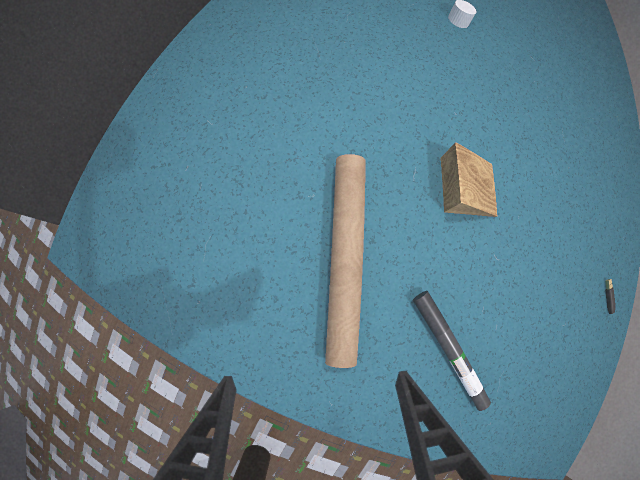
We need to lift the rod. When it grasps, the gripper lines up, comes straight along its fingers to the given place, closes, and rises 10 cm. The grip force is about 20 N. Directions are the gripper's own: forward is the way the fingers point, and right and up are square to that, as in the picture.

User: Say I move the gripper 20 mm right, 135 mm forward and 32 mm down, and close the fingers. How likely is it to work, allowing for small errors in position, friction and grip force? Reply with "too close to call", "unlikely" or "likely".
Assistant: likely

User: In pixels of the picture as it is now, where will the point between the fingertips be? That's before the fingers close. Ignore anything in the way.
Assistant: [335, 270]
